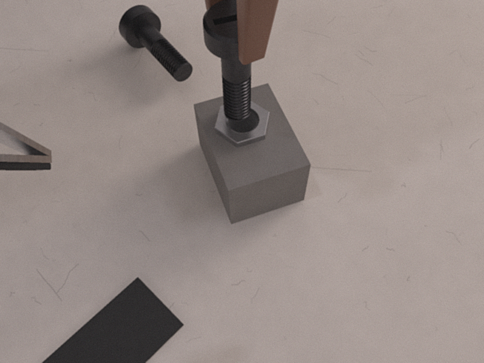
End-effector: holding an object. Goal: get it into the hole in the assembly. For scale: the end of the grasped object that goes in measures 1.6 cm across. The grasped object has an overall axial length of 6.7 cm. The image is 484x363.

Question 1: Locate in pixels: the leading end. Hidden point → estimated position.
(237, 111)

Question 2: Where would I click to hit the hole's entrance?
(242, 119)

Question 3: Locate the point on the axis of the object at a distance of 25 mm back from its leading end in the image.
(236, 81)

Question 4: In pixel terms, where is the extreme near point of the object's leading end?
(237, 121)

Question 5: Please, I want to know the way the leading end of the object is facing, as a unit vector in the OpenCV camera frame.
[0.00, 0.52, 0.85]

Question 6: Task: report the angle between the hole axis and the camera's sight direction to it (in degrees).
39

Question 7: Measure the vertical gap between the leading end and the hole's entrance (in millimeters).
2

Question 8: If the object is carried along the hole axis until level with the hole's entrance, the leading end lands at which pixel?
(237, 114)

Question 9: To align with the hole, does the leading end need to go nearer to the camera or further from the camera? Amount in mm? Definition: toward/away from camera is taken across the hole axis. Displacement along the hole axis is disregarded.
4 mm nearer

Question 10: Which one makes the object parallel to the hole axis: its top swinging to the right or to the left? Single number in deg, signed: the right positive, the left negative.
-1

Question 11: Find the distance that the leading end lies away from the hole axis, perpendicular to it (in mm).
5

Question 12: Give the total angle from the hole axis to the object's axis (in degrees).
1
